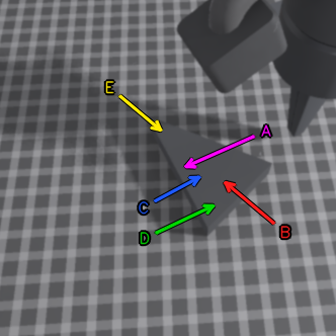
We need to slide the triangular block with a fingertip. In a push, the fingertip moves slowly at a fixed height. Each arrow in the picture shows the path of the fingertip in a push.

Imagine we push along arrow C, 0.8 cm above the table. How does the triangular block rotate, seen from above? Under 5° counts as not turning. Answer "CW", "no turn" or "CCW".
no turn
